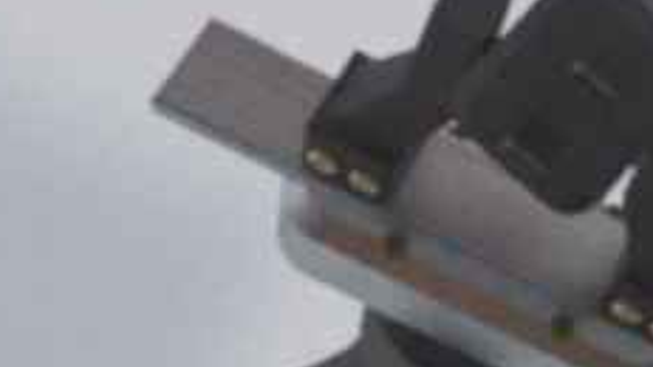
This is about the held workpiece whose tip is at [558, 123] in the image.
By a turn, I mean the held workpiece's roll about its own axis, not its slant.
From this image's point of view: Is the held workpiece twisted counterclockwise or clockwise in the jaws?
clockwise

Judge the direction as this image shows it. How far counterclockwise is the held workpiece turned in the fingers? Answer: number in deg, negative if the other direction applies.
-16
